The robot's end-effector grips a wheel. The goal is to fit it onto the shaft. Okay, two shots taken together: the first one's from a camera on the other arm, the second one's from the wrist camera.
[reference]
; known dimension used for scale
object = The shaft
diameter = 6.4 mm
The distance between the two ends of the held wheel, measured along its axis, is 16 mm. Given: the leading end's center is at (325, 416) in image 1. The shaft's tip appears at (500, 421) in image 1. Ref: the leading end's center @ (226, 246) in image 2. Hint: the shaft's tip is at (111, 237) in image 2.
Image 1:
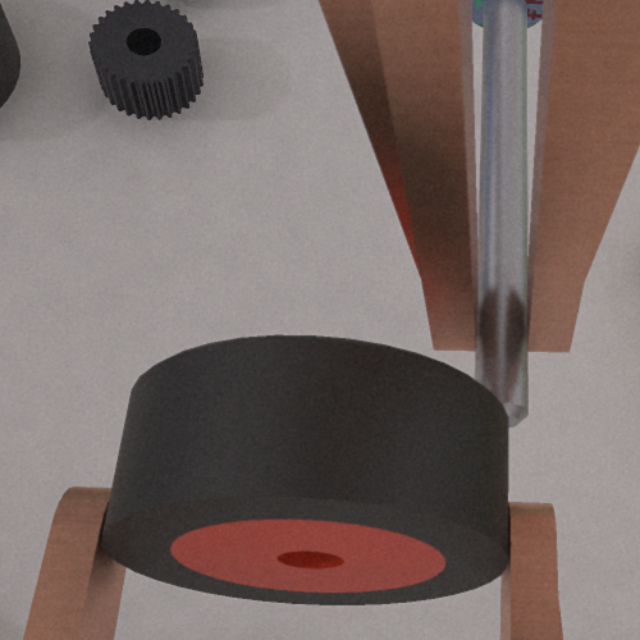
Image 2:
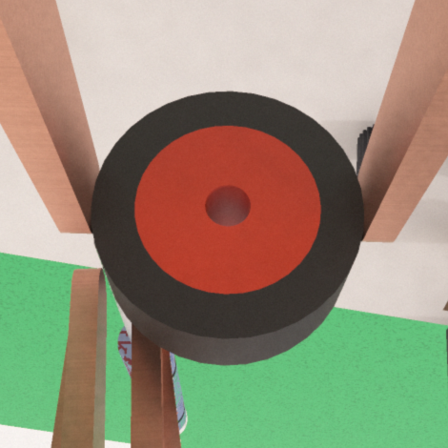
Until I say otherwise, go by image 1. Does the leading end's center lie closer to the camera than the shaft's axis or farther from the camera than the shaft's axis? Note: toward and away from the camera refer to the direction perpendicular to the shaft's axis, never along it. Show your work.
Image 1: leading end at (325, 416), shaft at (500, 421)
Image 2: leading end at (226, 246), shaft at (111, 237)
Let g be the gap along the axis, d the offset away from image 1's camera, and s the offset to the right in image 1
s ≈ -19.9 mm
In image 1 it looks -0.4 mm out along the axis: 0.92 g + 0.38 d + 0.03 s = -0.4
In image 2 it looks -7.4 mm out along the axis: 0.41 g + 0.85 d + 0.34 s = -7.4
Solving: g = 0.7 mm, d = -1.1 mm
So: closer
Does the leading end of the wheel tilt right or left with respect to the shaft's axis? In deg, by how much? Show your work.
Leading end at (325, 416)
10 mm back along its center line: (316, 502)
If it were straight, that would be at (316, 502)
The difference has a component of 0.0 px left
At about 9.41 px/mm, that's 0.0 / 9.41 = 0.0 mm
Its rear end leans asin(0.0 / 10) = 0° that way
So: 0°
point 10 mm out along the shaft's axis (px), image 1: (499, 505)
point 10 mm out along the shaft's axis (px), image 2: (103, 213)
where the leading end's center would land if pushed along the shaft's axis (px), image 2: (226, 248)
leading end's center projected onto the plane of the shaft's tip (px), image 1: (325, 409)
